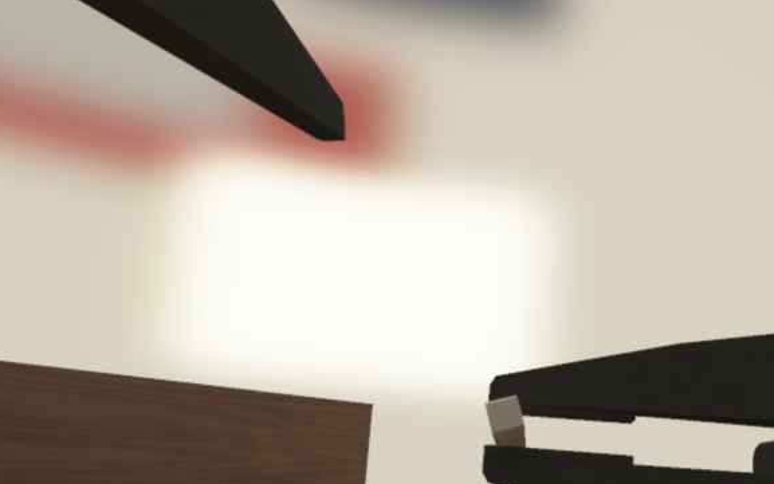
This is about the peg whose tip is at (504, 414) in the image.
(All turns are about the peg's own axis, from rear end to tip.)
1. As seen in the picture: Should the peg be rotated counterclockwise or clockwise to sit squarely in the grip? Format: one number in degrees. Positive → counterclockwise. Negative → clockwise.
-18
